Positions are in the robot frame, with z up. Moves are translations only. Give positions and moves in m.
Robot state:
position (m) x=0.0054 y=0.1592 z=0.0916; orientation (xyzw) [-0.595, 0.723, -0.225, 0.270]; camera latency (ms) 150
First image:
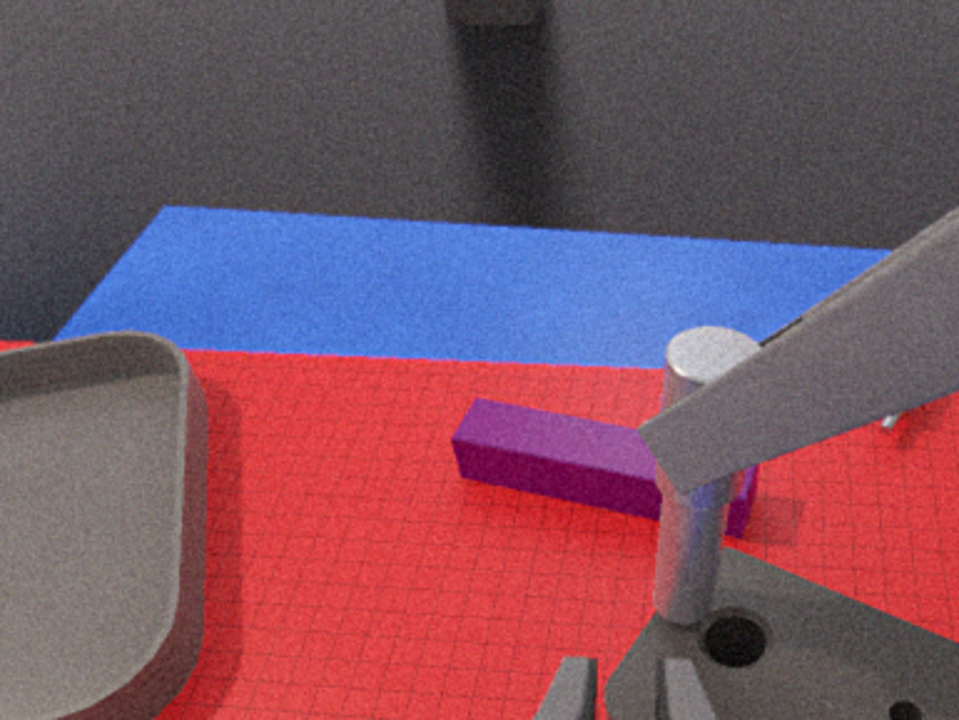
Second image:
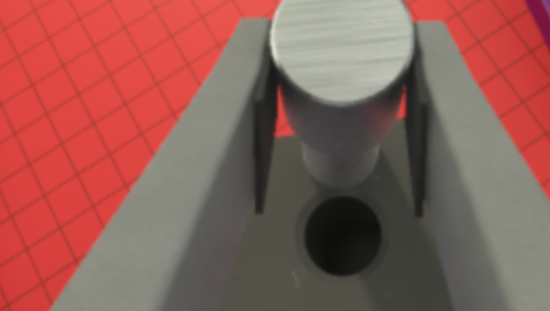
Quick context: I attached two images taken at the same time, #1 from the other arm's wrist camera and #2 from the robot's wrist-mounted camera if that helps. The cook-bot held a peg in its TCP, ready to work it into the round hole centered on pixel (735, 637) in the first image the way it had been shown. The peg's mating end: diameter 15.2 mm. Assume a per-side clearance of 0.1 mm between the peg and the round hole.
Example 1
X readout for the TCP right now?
0.0054
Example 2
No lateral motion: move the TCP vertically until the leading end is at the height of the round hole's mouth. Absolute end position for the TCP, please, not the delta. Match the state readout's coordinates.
x=0.0054 y=0.1592 z=0.0907
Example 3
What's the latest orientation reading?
[-0.595, 0.723, -0.225, 0.270]
